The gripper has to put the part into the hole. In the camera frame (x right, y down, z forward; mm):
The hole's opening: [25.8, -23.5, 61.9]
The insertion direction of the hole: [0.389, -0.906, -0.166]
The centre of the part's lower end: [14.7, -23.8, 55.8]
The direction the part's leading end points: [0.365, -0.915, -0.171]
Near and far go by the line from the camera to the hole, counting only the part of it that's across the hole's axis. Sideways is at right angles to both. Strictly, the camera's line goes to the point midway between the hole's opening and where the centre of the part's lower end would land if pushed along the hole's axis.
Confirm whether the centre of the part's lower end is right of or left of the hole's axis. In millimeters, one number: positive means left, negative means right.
9.3

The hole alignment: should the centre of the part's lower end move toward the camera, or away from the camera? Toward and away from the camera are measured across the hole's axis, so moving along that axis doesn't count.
away

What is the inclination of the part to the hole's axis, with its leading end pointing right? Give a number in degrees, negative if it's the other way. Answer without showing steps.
-1

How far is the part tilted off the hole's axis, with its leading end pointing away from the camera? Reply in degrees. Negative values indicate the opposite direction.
-1
